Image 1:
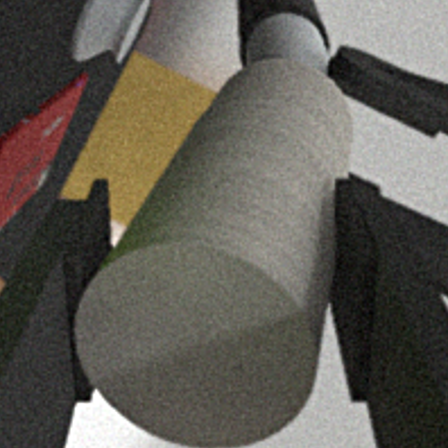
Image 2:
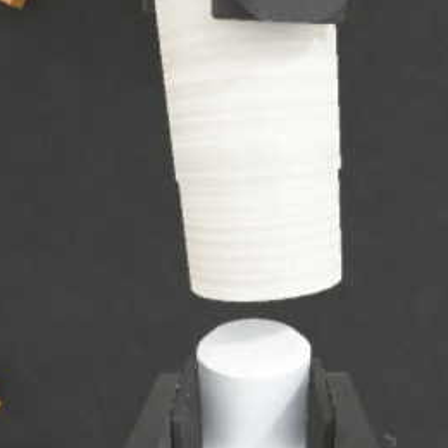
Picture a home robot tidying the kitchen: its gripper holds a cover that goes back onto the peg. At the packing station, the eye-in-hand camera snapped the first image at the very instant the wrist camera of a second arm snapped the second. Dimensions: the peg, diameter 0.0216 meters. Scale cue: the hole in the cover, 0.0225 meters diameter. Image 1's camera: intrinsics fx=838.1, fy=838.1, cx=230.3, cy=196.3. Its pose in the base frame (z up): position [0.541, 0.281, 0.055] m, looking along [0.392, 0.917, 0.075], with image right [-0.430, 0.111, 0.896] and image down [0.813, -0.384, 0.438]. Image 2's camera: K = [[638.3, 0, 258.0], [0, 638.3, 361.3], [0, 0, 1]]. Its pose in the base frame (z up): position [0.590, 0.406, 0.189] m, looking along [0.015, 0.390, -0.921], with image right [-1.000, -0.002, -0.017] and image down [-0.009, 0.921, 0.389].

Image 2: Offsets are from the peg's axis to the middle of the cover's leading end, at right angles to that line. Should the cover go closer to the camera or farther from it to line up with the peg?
Closer
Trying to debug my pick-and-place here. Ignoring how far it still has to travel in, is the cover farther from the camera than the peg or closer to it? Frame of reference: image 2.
Farther
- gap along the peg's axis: 0.88 cm
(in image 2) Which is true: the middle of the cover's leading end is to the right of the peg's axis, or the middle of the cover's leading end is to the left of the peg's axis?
right
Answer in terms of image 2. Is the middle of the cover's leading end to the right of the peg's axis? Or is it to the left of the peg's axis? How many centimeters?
right, 0.24 cm
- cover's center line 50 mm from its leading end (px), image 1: (233, 250)
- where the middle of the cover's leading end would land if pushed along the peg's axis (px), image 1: (278, 113)
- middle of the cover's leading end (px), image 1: (280, 128)
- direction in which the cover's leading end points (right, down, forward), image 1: [0.19, -0.43, 0.88]
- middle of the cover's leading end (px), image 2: (266, 282)
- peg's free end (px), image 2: (253, 339)
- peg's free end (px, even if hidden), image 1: (303, 136)
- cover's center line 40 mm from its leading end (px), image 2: (248, 52)
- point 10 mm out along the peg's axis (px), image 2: (253, 291)
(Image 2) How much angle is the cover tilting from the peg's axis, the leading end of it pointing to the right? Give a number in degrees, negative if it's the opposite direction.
5
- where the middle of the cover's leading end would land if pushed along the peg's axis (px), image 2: (266, 323)
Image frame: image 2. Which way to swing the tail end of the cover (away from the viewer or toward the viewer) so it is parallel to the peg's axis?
toward
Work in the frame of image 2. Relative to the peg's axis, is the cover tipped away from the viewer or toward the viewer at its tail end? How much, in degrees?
away, 10°
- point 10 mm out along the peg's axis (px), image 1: (307, 154)
